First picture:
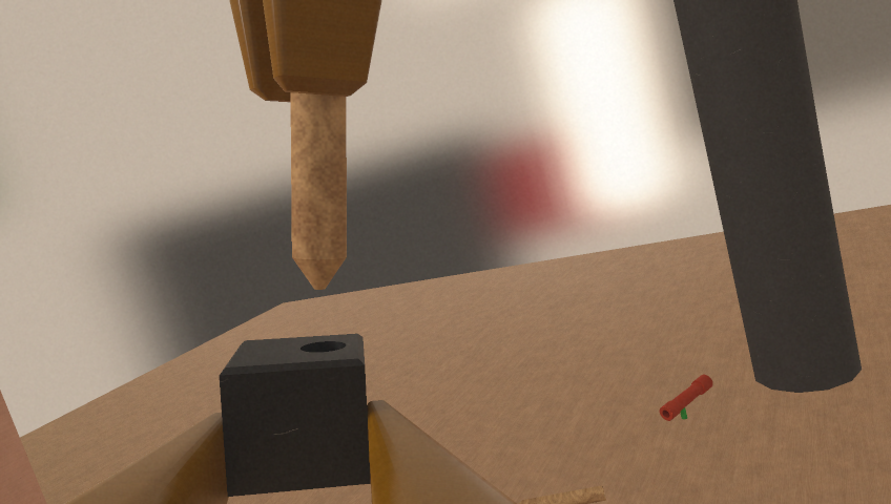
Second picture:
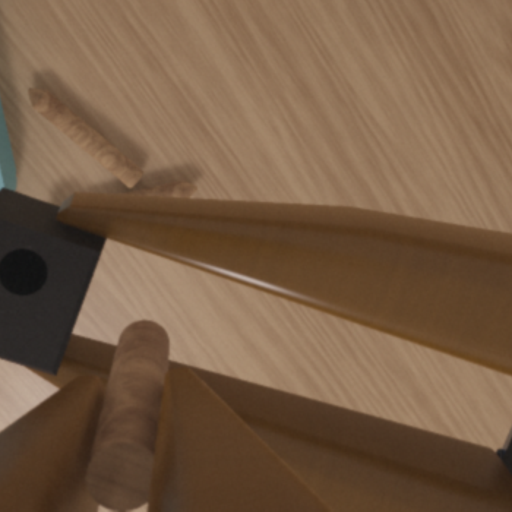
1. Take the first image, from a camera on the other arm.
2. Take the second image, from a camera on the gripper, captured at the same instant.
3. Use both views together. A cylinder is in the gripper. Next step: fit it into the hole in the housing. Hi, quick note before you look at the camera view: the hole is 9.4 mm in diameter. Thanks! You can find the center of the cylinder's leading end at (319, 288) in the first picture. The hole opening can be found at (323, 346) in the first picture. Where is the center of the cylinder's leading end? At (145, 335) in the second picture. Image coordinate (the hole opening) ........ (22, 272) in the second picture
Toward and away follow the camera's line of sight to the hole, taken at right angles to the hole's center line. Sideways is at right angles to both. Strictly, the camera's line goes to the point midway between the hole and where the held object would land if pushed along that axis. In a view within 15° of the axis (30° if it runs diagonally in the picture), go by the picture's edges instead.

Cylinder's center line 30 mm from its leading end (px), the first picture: (318, 109)
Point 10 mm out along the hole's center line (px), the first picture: (320, 299)
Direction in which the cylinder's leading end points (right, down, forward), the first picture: [-0.01, 1.00, 0.09]
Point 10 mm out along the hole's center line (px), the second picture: (12, 287)
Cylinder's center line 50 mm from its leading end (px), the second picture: (127, 452)
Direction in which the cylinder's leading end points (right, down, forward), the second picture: [-0.14, -0.13, 0.98]
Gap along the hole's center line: 16.0 mm
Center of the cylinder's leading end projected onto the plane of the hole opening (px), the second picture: (149, 306)
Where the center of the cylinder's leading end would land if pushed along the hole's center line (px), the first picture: (324, 381)

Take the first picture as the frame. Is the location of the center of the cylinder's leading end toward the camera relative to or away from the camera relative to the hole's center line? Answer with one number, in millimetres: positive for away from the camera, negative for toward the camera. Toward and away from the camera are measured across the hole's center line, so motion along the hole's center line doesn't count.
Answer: -25.4

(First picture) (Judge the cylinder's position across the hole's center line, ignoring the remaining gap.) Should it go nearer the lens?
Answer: No
